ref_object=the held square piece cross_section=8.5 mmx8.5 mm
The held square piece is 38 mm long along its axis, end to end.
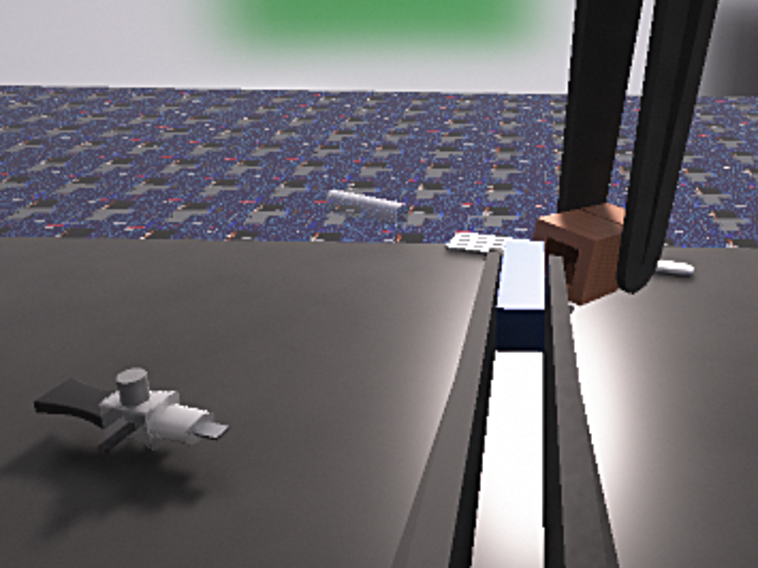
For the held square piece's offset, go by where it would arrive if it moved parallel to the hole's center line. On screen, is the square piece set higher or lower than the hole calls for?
higher
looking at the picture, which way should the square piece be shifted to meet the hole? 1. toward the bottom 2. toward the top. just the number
1
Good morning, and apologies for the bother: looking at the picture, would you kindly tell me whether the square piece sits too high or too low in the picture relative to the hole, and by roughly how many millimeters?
Too high, by 2.8 mm
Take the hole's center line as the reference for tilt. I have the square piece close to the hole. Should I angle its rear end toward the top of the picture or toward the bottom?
Top
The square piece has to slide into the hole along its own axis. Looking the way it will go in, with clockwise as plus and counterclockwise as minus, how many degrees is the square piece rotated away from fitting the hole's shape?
-10°
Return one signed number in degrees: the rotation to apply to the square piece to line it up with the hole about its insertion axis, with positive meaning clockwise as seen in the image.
10
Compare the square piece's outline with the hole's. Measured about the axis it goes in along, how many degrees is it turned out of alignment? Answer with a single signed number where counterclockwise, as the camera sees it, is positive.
+10 degrees
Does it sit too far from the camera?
Yes.
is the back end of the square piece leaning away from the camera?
no
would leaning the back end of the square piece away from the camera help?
yes
